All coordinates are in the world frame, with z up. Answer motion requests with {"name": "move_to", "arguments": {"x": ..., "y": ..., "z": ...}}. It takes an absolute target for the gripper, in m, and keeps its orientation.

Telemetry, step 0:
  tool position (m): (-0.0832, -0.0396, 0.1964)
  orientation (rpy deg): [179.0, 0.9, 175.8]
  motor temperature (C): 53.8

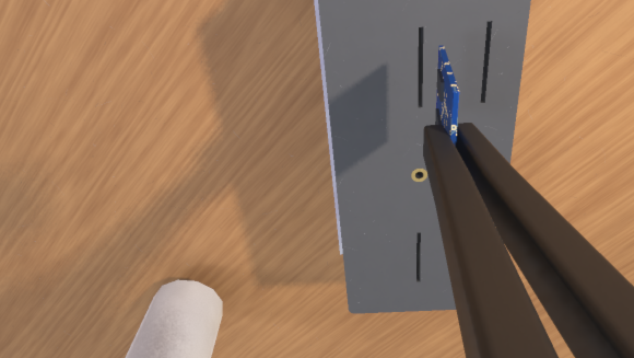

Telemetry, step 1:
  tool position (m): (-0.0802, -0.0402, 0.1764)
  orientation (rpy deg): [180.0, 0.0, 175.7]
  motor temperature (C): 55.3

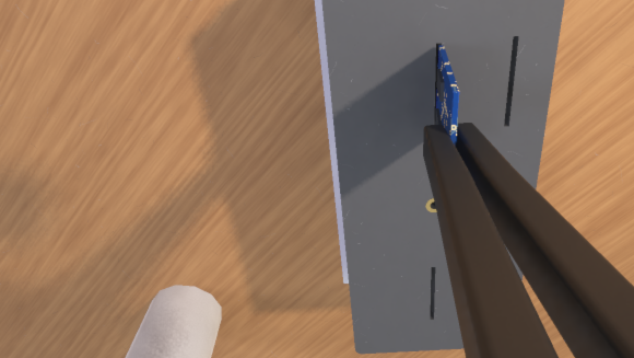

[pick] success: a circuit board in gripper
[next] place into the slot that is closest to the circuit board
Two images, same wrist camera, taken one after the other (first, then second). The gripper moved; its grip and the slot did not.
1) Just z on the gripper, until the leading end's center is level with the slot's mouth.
{"name": "move_to", "arguments": {"x": -0.0802, "y": -0.0402, "z": 0.1744}}
